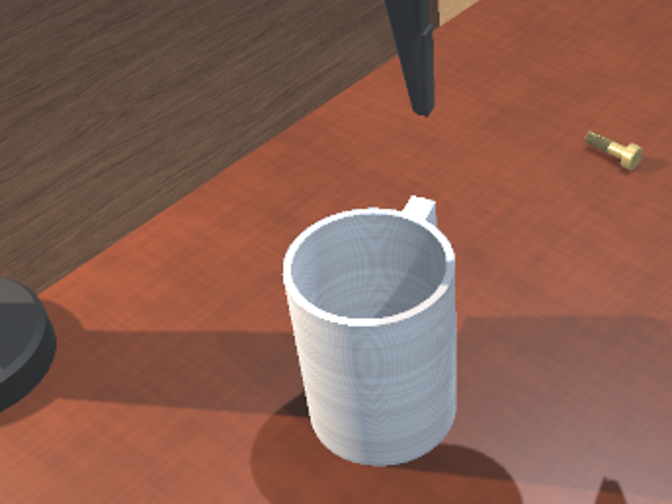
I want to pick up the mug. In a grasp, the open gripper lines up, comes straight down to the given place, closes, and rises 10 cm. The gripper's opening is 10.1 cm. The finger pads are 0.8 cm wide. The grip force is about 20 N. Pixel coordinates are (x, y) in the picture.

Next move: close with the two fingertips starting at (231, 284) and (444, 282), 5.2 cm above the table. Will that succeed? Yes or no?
Yes
